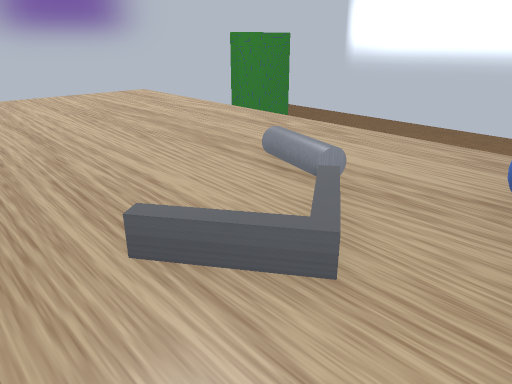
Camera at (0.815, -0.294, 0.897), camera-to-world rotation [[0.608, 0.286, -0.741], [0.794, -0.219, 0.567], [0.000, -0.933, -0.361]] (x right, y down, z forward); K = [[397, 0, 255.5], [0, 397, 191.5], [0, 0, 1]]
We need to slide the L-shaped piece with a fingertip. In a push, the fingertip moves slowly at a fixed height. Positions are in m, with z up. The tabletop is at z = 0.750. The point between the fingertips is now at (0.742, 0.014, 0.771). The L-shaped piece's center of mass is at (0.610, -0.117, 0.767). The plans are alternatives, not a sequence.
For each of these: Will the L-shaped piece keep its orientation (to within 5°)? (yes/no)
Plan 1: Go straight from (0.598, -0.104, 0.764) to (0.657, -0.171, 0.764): yes
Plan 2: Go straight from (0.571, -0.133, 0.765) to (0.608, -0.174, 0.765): no
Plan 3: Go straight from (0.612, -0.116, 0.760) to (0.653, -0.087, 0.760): yes
